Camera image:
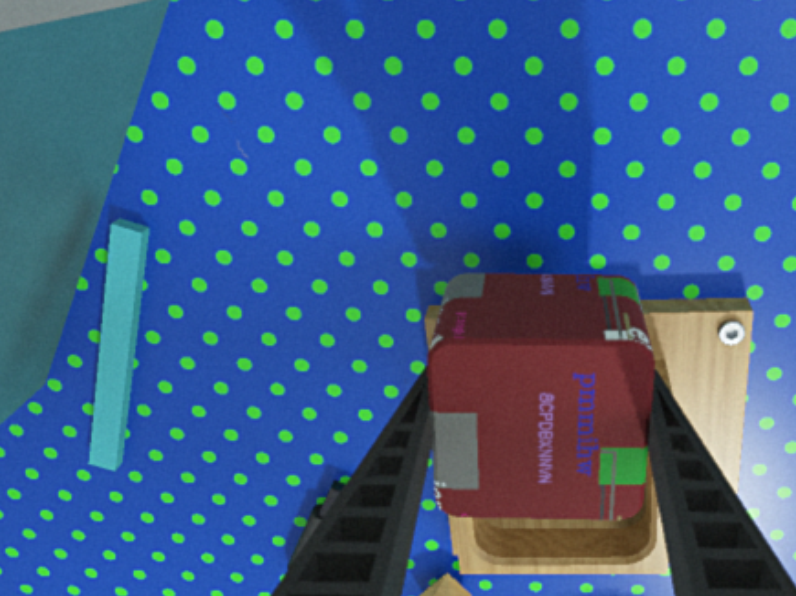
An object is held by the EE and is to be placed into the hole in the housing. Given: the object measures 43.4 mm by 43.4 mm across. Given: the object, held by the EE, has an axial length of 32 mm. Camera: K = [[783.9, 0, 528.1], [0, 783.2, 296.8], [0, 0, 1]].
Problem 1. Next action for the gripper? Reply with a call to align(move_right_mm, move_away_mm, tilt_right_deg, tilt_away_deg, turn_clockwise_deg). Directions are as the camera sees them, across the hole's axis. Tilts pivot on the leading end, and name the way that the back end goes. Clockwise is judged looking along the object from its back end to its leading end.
align(5.9, 43.9, -2, 0, -3)
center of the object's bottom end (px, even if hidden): (540, 356)
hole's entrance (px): (559, 492)
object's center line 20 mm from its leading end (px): (540, 404)
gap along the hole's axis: 5 mm
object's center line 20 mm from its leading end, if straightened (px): (537, 404)
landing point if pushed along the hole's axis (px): (541, 347)
